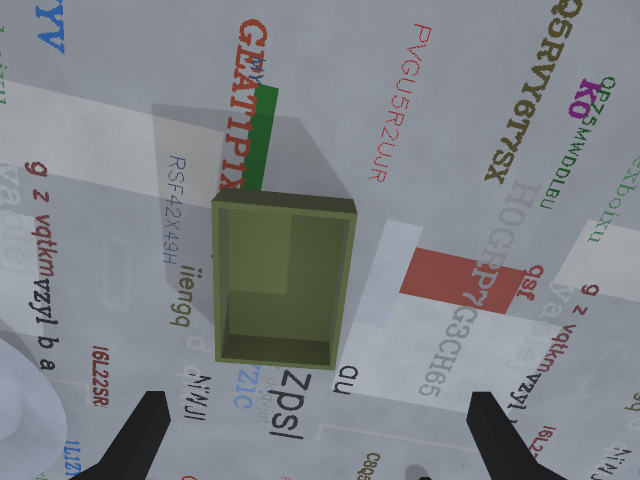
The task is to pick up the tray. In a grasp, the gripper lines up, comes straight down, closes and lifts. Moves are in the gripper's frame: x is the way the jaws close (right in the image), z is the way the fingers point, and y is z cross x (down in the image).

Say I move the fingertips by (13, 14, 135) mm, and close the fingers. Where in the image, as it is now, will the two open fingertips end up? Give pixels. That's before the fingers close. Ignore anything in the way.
(269, 253) and (407, 253)

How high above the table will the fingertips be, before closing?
17 mm

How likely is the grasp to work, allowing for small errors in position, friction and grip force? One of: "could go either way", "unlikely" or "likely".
likely

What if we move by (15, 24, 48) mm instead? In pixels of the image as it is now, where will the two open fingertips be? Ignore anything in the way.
(250, 357) and (452, 357)

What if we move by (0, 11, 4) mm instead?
(177, 422) and (459, 422)
